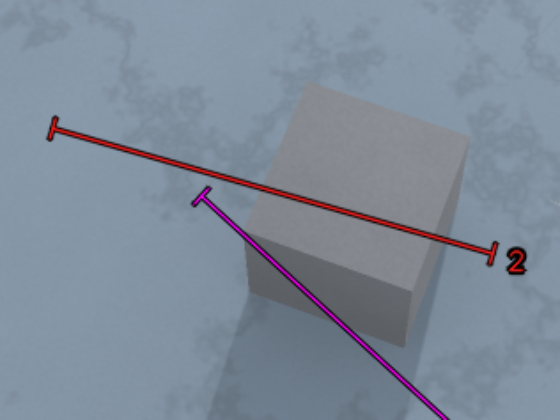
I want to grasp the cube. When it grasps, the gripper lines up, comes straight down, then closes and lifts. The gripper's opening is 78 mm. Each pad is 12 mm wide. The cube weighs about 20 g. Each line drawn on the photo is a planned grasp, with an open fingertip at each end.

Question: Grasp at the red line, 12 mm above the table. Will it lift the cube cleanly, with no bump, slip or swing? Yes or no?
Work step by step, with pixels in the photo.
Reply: Open fingertips: (52, 128) and (492, 253)
Way in: clear.
The fingers overlap it by 17 mm from their tips.
Width at the pads: 27 mm
Once gripped, the pads press on it head-on.
Weight: about 20 g
Center of mass: (356, 216), 1 mm horizontally from the middle of where it's gripped
The pads can hold that.
Answer: Yes
